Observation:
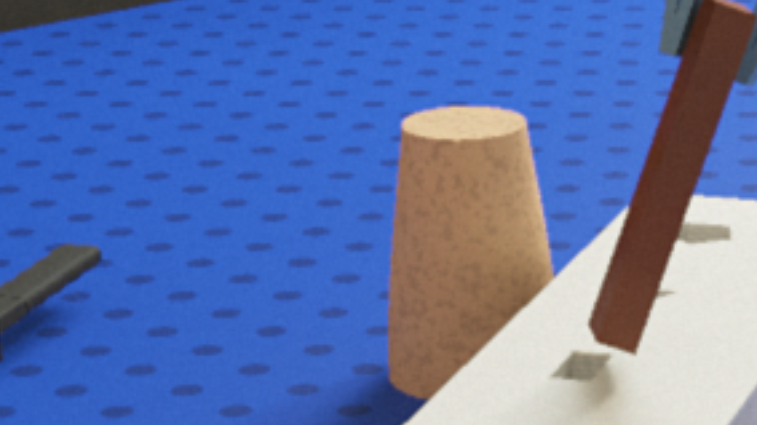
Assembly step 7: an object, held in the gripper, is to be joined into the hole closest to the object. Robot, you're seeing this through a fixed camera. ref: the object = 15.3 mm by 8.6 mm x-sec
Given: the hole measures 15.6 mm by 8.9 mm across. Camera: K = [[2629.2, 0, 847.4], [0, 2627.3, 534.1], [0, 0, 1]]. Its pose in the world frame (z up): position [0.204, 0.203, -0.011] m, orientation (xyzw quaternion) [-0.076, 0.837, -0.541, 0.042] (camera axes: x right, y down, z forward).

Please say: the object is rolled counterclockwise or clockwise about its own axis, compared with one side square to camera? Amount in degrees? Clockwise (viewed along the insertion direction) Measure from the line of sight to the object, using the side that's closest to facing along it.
12 degrees counterclockwise
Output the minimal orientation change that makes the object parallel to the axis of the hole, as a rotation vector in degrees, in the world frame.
[-12, 18, 0]
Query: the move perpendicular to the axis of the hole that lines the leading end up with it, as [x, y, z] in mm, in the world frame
[7.2, -1.3, 0.0]
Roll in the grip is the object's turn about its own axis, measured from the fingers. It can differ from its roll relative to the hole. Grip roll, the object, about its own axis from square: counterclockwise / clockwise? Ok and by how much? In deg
28 degrees counterclockwise
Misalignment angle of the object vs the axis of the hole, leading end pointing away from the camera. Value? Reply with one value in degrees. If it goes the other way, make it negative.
-8
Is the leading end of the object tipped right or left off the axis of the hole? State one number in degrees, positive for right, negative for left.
-21
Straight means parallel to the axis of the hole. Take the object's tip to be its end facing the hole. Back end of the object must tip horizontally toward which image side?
Left
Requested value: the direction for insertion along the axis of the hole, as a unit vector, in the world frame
[0.00, 0.00, -1.00]
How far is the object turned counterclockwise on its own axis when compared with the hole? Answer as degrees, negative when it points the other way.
+24
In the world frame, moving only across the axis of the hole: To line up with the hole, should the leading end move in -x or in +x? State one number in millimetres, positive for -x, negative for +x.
-7.2
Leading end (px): (611, 339)
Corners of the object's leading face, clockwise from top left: (586, 324), (625, 336), (635, 355), (595, 343)
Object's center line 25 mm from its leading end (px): (651, 226)
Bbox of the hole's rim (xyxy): [547, 350, 611, 380]
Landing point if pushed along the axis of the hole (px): (611, 370)
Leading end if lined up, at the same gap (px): (578, 335)
